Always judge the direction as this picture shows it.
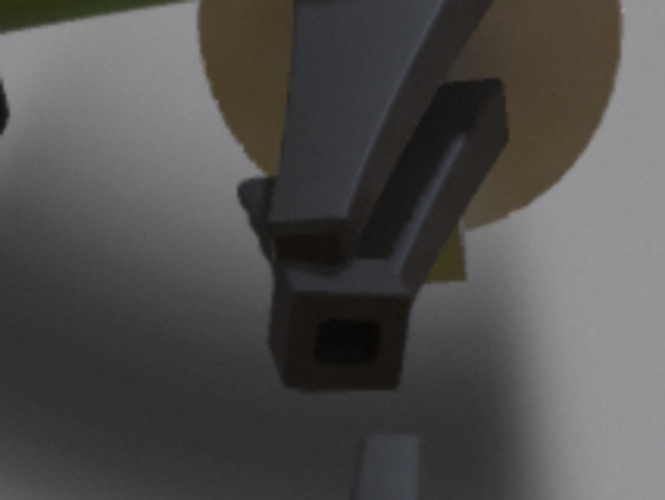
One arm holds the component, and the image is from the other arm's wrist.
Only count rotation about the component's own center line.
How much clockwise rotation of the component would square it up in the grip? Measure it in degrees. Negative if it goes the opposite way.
-16
